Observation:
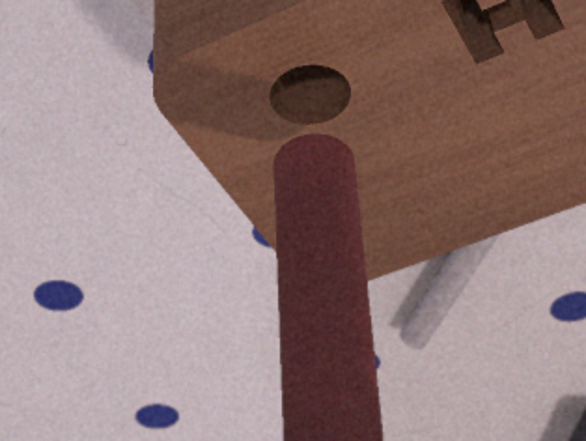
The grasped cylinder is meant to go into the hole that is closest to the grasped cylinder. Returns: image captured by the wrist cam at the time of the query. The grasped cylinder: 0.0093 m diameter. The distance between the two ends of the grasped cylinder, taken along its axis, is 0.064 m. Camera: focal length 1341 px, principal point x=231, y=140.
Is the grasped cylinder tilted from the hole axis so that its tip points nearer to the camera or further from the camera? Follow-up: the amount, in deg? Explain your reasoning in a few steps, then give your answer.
If it were straight, the grasped cylinder would be seen about 46° from end-on
It's seen about 42° from end-on
Its rear end leans 46 - 42 = 4° nearer to the camera, so its tip points further from the camera
Answer: 4° further
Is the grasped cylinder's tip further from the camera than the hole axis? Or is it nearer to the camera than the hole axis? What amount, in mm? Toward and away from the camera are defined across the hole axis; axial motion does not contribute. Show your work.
Tip at x=313, y=158, hole at x=310, y=95
Gap along the axis ≈ 6.4 mm
Pushed straight in, it lands at x=309, y=119
Its miss has a component of 24.2 px further from the camera
Scale that way ≈ 6.16 px/mm
Offset = 24.2 / 6.16 = 3.9 mm
Answer: 3.9 mm further
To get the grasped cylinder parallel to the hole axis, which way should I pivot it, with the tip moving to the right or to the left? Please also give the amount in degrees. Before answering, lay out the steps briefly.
Tip at x=313, y=158
30 mm back along its center line: x=327, y=361
If it were straight, that would be at x=335, y=373
The difference has a component of 6.5 px to the left
At about 10.13 px/mm, that's 6.5 / 10.13 = 0.6 mm
Its rear end leans asin(0.6 / 30) = 1° that way, so its tip points to the right
Answer: 1° left
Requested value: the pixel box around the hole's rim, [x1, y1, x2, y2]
[269, 64, 351, 124]
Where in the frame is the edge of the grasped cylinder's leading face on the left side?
x=282, y=160
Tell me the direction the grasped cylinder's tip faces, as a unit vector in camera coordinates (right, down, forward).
[0.00, -0.65, 0.76]
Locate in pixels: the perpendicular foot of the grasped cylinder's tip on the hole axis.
x=314, y=133
